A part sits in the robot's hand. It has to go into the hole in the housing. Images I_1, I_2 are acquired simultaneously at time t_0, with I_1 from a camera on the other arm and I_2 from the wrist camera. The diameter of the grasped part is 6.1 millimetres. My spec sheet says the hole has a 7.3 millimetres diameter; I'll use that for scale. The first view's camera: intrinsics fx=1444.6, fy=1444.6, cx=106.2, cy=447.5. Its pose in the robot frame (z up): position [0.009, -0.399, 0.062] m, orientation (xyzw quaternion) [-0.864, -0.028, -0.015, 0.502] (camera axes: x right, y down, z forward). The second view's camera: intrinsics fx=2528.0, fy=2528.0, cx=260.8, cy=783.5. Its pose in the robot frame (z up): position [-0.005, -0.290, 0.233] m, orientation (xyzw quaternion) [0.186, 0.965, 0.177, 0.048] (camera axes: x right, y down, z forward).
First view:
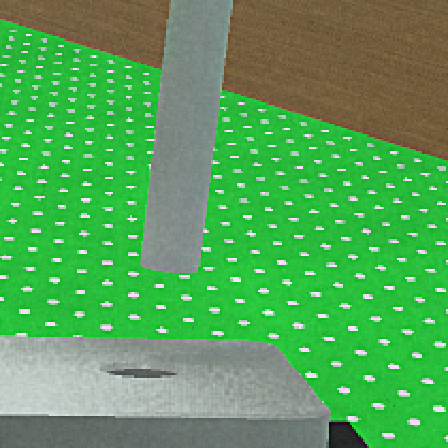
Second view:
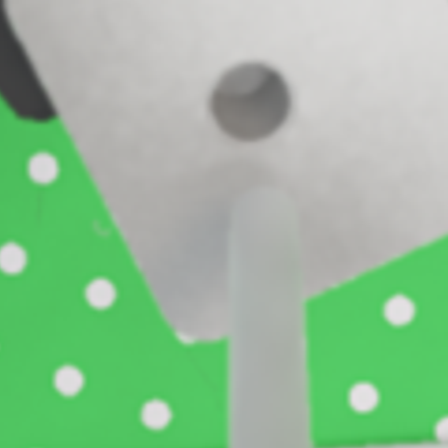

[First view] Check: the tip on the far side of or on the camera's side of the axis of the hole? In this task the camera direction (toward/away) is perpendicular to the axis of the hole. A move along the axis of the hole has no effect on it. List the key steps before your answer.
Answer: The first view: tip at [169, 266], hole at [141, 369]
The second view: tip at [264, 220], hole at [251, 105]
Let g be the gap along the axis, d the offset away from the first view's camera, and s the offset to the right in the first view
s ≈ 2.4 mm
In the first view it looks 10.6 mm out along the axis: 0.98 g + 0.18 d = 10.6
In the second view it looks 9.7 mm out along the axis: 0.36 g + 0.93 d + 0.06 s = 9.7
Solving: g = 9.6 mm, d = 6.6 mm
Final answer: far side
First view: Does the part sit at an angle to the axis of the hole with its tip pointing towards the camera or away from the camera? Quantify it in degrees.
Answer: away, 4°
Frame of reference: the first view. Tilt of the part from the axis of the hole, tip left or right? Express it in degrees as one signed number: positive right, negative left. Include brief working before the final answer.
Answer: Tip at [169, 266]
20 mm back along its center line: [193, 66]
If it were straight, that would be at [175, 65]
The difference has a component of 17.8 px right
At about 10.12 px/mm, that's 17.8 / 10.12 = 1.8 mm
Its tail end leans asin(1.8 / 20) = 5° that way, so its tip points left
Final answer: -5
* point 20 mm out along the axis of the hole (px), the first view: [147, 165]
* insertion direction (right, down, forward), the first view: [-0.02, 0.97, 0.23]
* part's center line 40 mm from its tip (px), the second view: [268, 408]
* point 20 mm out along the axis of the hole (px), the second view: [278, 190]
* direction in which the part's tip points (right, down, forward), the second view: [-0.01, -0.54, 0.84]
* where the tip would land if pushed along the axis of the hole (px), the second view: [252, 179]
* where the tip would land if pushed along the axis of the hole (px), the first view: [166, 358]
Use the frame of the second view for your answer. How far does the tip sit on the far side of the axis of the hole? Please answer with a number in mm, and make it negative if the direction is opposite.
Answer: 6.7
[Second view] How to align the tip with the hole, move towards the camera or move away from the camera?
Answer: towards
